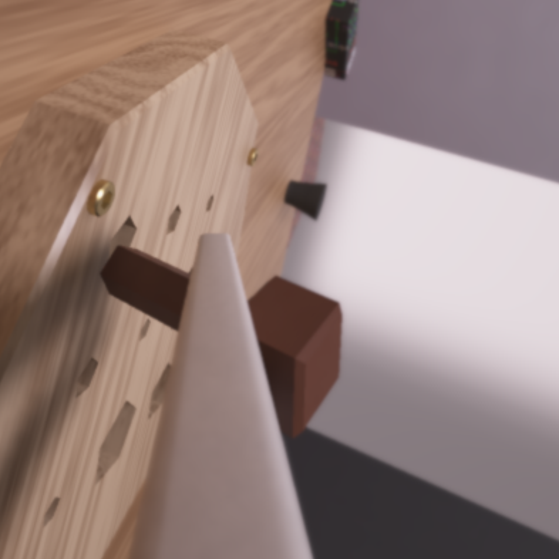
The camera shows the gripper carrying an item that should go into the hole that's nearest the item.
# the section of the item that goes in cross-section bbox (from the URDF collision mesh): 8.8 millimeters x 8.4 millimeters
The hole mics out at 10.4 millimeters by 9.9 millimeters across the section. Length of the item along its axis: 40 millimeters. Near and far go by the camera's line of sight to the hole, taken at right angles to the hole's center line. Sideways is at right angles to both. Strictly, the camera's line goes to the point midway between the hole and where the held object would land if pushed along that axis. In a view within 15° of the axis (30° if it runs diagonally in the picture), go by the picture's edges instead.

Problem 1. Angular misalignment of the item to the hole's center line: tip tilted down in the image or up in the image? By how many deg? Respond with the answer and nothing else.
3° up

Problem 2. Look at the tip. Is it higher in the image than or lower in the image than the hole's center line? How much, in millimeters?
4.1 mm lower

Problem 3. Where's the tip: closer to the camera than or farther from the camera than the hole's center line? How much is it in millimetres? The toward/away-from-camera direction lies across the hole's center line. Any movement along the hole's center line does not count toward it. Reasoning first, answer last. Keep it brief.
Tip at (118, 267), hole at (122, 242)
Gap along the axis ≈ 2.8 mm
Pushed straight in, it lands at (104, 261)
Its miss has a component of 8.7 px closer to the camera
Scale that way ≈ 2.12 px/mm
Offset = 8.7 / 2.12 = 4.1 mm
=> 4.1 mm closer

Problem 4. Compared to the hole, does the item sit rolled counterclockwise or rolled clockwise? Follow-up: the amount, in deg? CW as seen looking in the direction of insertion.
22° counterclockwise

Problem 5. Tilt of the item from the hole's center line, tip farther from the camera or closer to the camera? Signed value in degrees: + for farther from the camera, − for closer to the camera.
16

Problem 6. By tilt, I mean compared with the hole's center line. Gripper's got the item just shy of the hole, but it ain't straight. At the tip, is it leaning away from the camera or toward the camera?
Away
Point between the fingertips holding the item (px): (215, 300)
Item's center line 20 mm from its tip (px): (207, 312)
